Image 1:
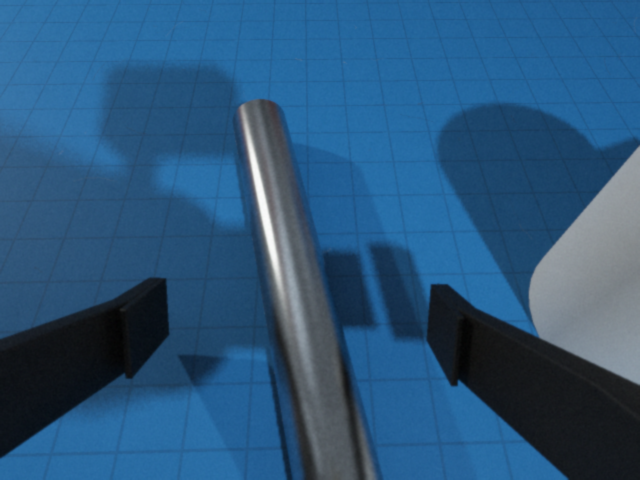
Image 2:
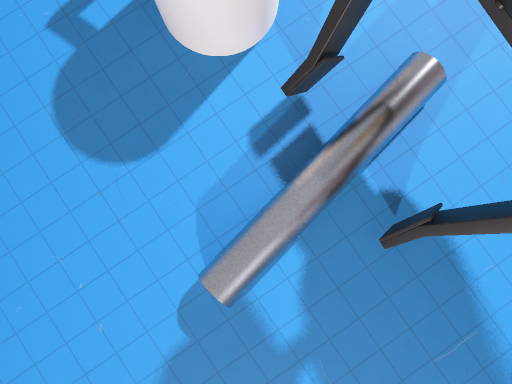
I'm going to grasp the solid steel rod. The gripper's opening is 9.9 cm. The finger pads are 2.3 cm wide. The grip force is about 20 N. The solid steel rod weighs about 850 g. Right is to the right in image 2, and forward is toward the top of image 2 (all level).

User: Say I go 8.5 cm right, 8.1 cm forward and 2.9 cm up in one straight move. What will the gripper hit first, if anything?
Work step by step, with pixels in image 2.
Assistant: Path of the gripper's tip: [340, 162] to [502, 8]
Height above the table: 1.4 cm to 4.3 cm
Nothing is in the way.
Answer: Nothing
